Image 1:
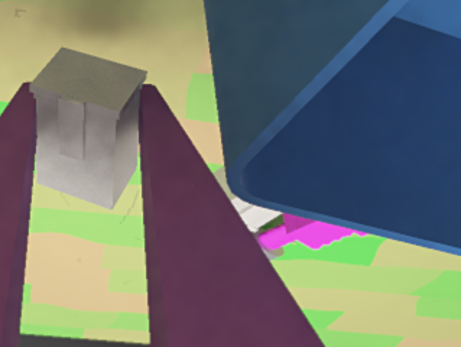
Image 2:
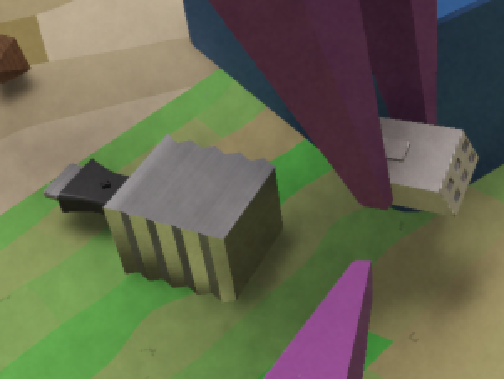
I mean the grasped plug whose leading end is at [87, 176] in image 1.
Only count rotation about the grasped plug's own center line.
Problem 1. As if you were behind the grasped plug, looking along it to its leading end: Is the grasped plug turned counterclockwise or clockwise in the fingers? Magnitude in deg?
24° clockwise
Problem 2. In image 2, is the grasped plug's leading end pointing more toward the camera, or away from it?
toward
